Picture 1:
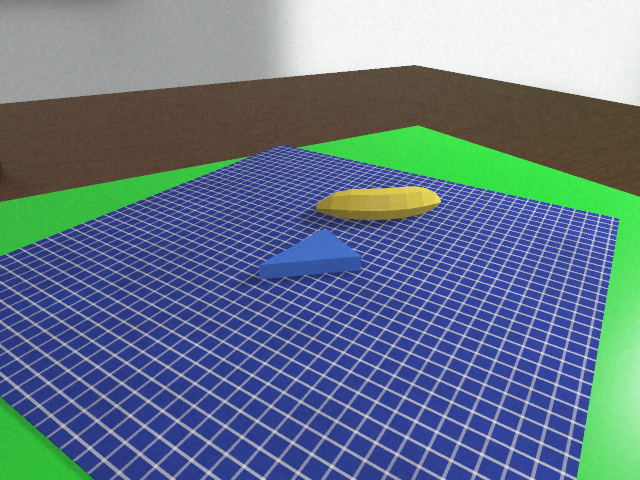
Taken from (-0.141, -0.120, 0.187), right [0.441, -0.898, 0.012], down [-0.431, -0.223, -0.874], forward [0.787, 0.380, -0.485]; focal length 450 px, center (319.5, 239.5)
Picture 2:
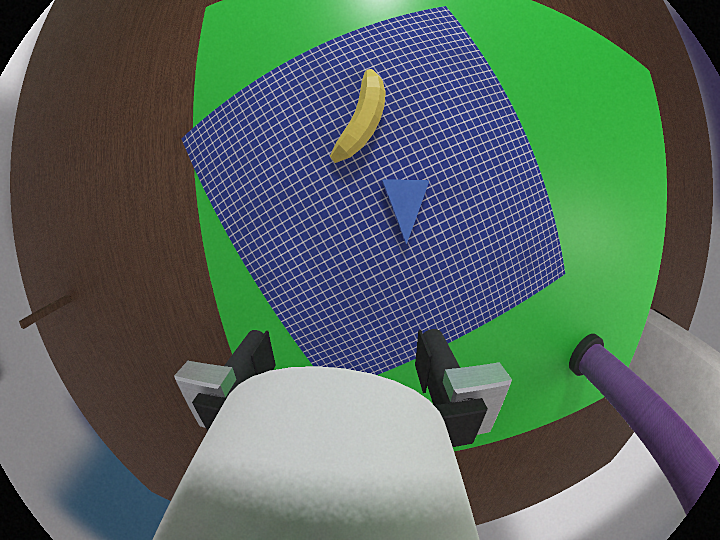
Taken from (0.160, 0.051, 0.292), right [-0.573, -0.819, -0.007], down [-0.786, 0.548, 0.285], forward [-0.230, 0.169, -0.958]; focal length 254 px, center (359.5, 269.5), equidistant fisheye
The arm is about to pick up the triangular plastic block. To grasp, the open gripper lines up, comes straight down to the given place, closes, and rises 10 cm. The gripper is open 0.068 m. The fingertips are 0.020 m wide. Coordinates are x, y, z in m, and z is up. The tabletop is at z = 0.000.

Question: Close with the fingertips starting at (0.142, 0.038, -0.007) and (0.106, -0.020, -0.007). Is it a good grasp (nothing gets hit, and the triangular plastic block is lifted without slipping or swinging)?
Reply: No.
